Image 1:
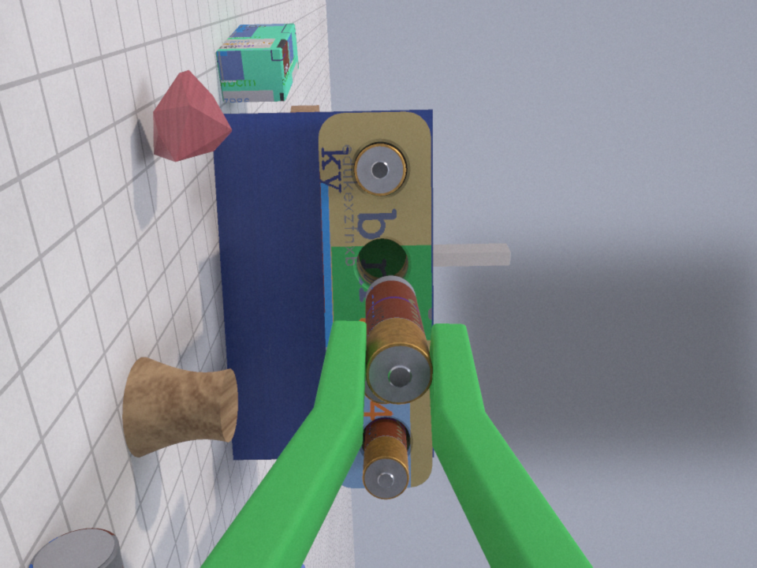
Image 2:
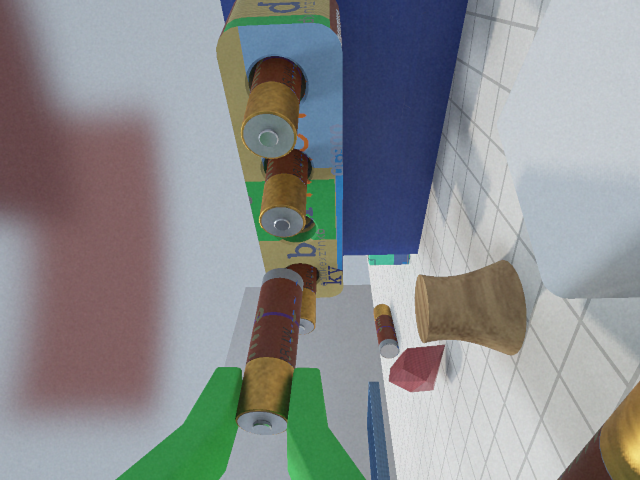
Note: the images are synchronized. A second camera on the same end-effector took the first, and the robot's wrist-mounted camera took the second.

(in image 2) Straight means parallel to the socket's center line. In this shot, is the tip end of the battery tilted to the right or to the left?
It's tilted to the right.

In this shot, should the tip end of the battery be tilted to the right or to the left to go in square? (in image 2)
It should be tilted to the left.

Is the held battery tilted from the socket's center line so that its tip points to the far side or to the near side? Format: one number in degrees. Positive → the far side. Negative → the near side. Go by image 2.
6

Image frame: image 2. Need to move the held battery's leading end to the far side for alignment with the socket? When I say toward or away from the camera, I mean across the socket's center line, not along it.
yes

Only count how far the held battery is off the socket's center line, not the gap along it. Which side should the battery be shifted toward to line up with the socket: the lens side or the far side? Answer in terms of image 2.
the far side

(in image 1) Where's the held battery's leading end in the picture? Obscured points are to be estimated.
[390, 299]

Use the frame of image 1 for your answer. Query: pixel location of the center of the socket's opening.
[382, 264]

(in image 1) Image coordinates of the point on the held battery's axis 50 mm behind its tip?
[399, 374]

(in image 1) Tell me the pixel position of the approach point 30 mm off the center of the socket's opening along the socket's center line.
[382, 281]

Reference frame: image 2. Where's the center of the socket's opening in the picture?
[295, 229]

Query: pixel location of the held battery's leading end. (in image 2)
[283, 281]

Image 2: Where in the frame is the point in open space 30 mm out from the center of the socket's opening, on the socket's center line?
[291, 290]

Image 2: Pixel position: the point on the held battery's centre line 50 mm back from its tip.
[262, 423]

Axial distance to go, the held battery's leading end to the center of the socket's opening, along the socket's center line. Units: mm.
30.2 mm

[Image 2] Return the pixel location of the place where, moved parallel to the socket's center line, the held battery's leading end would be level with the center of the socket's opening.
[288, 220]

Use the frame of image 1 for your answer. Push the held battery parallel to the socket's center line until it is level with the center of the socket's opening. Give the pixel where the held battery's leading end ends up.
[389, 280]

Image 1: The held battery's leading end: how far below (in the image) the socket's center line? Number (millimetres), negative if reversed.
5.2

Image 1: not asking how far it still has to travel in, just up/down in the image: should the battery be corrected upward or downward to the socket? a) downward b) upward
b

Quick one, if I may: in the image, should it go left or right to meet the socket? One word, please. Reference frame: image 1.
left
